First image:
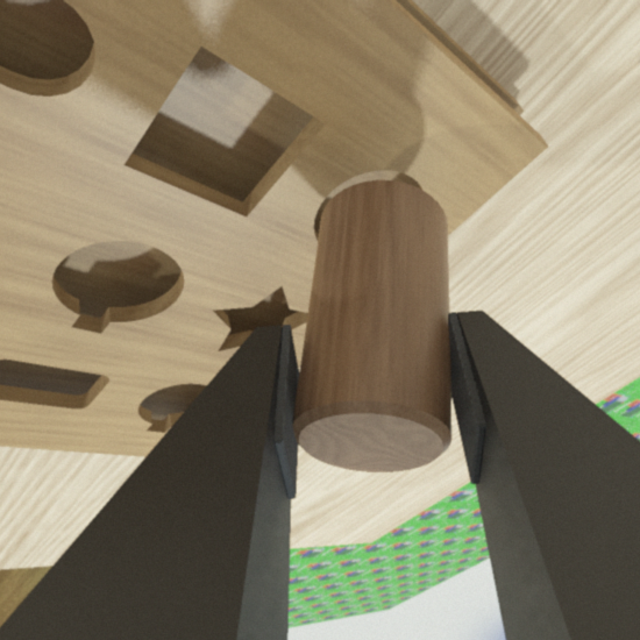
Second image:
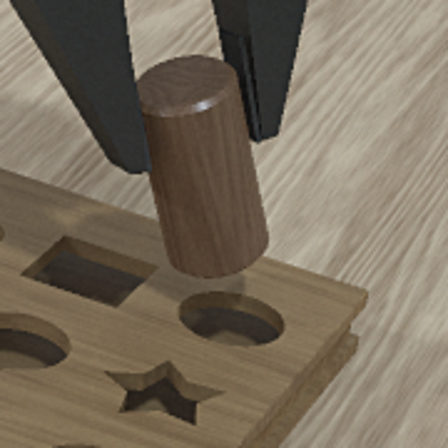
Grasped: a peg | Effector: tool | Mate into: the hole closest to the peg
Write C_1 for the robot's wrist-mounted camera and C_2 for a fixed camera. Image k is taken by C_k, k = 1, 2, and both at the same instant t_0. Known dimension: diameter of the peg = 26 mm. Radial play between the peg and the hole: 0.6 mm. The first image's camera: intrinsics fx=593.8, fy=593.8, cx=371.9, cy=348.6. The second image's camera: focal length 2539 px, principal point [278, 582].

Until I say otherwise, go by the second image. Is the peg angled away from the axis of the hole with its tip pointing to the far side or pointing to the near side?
far side
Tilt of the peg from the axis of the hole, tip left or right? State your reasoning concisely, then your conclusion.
Tip at [219, 250]
30 mm back along its center line: [197, 149]
If it were straight, that would be at [237, 141]
The difference has a component of 38.4 px left
At about 4.12 px/mm, that's 38.4 / 4.12 = 9.3 mm
Its rear end leans asin(9.3 / 30) = 18° that way, so its tip points right
Answer: right
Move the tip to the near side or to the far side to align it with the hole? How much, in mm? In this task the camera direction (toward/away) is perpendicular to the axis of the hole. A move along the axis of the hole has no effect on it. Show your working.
The second image: tip at [219, 250], hole at [231, 318]
The first image: tip at [384, 224], hole at [370, 217]
Let g be the gap along the axis, d the offset away from the second image's camera, and s the offset to the right in the second image
s ≈ -5.9 mm
In the second image it looks 16.2 mm out along the axis: 0.88 g + 0.48 d = 16.2
In the first image it looks 2.4 mm out along the axis: 0.74 g - 0.5 d + 0.46 s = 2.4
Solving: g = 13.3 mm, d = 9.4 mm
Answer: 9.4 mm to the near side
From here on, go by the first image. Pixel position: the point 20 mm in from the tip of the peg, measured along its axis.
[379, 302]
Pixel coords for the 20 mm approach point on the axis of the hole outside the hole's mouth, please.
[397, 282]
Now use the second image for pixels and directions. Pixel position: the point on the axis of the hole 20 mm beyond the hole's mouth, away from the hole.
[243, 247]
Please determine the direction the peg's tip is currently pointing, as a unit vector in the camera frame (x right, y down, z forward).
[0.16, 0.73, 0.66]
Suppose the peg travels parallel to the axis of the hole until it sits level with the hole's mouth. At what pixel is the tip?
[211, 296]
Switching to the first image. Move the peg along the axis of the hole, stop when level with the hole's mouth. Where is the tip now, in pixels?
[366, 181]
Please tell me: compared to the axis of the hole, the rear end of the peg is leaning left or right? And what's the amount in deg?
19° left
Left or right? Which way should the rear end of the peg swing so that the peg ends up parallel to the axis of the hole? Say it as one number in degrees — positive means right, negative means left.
19
